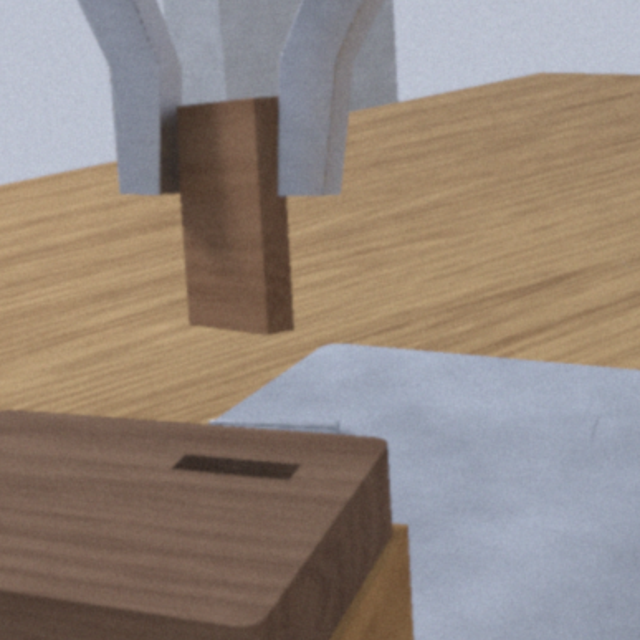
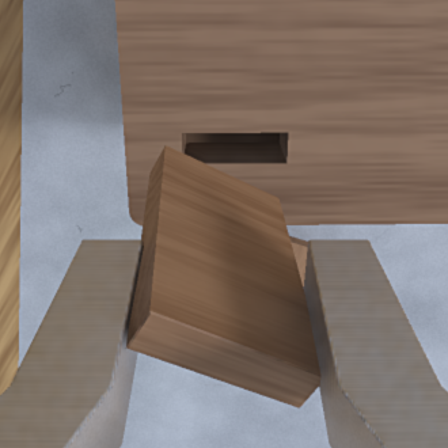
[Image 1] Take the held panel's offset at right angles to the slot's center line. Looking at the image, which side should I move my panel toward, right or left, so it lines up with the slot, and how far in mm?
Left, 3.1 mm
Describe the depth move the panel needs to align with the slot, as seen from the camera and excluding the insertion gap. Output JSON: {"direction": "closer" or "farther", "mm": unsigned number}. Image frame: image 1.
{"direction": "farther", "mm": 4.1}
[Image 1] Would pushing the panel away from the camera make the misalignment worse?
No
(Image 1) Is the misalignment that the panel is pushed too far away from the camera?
No
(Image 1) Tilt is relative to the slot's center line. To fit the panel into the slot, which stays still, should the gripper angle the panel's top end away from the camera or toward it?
Angle the top end 8 degrees toward the camera.
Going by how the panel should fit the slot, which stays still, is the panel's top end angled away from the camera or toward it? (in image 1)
The top end is angled 8 degrees away from the camera.
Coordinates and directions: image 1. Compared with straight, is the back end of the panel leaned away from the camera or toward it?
Away from the camera
